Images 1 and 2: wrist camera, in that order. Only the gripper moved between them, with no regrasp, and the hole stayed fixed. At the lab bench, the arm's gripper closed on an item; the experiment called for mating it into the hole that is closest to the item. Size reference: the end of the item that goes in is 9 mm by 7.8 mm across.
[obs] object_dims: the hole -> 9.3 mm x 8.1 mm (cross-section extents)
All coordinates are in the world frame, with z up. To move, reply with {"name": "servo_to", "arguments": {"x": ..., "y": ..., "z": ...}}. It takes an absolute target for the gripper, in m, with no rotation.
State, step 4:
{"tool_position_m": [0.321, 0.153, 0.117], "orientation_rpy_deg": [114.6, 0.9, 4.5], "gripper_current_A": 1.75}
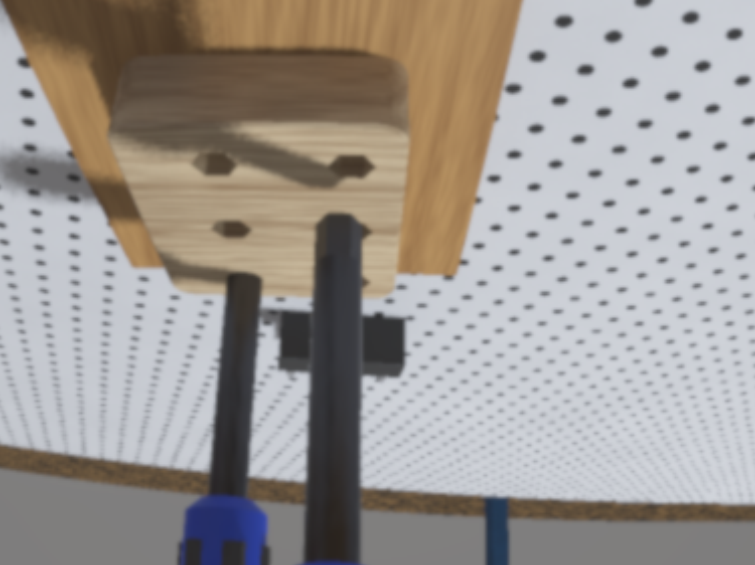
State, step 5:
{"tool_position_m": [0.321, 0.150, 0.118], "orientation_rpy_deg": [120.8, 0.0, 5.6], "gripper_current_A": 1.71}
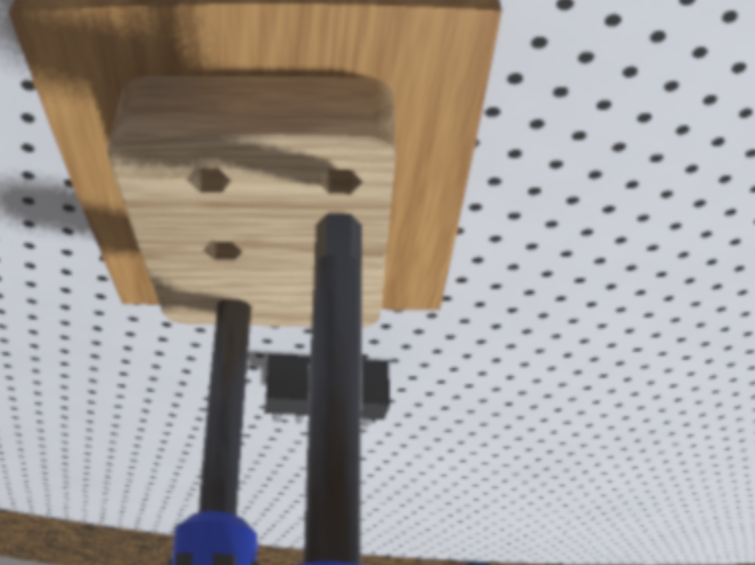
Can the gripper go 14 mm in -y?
{"name": "servo_to", "arguments": {"x": 0.321, "y": 0.136, "z": 0.118}}
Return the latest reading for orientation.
[120.8, 0.0, 5.6]
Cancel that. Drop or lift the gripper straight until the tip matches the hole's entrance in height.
{"name": "servo_to", "arguments": {"x": 0.321, "y": 0.150, "z": 0.107}}
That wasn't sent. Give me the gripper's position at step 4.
[0.321, 0.153, 0.117]
